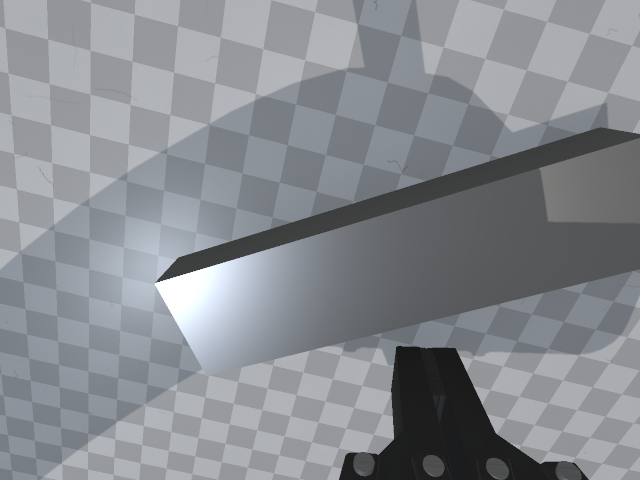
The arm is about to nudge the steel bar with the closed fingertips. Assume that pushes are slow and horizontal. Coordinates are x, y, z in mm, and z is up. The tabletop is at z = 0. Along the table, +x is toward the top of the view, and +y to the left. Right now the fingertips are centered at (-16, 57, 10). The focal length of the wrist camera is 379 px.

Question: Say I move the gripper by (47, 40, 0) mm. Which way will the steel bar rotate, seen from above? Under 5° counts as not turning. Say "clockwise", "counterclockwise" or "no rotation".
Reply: clockwise

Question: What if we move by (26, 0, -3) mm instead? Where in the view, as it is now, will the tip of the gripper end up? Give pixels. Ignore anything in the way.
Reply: (429, 296)

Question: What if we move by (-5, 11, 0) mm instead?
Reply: (388, 381)

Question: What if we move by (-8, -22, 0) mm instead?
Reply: (487, 390)

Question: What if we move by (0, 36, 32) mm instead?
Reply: (302, 454)
